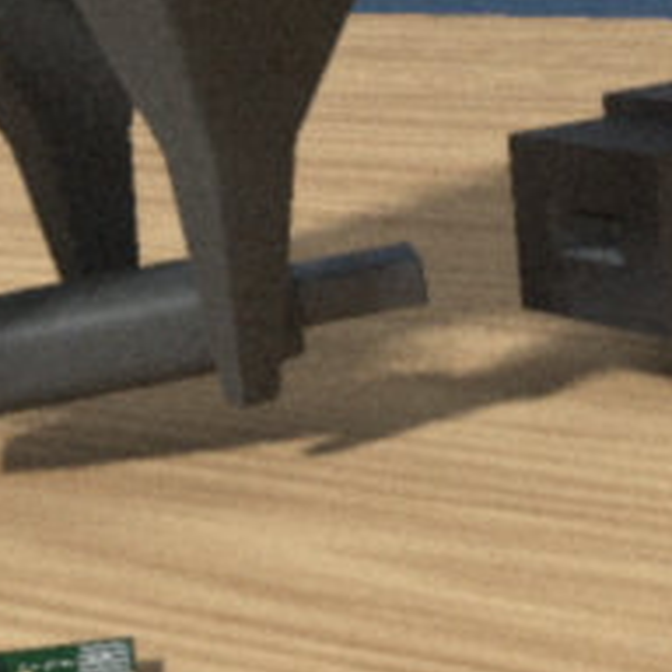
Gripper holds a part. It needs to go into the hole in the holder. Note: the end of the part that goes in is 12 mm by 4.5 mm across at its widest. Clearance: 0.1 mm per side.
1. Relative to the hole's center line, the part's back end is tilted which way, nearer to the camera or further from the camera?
Further
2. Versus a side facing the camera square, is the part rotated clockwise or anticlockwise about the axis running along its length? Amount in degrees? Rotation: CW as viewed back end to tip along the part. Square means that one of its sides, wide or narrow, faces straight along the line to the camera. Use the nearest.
9 degrees clockwise
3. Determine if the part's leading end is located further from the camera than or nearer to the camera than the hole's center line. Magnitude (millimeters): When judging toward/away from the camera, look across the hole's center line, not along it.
5.0 mm further
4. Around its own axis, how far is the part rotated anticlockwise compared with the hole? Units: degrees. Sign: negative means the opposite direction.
3
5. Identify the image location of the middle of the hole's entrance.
[585, 234]
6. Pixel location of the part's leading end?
[420, 271]
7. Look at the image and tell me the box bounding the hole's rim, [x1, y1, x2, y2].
[548, 203, 624, 265]
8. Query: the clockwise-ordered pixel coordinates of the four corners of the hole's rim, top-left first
[548, 203], [620, 215], [624, 265], [552, 251]
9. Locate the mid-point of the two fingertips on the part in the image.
[186, 391]
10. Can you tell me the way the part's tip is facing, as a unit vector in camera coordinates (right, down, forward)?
[0.97, -0.18, 0.12]
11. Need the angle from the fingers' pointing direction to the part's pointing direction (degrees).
92
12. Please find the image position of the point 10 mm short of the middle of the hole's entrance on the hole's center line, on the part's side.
[498, 251]
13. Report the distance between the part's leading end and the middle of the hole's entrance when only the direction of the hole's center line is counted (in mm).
15.9
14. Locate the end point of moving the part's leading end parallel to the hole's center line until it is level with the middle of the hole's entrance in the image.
[559, 243]
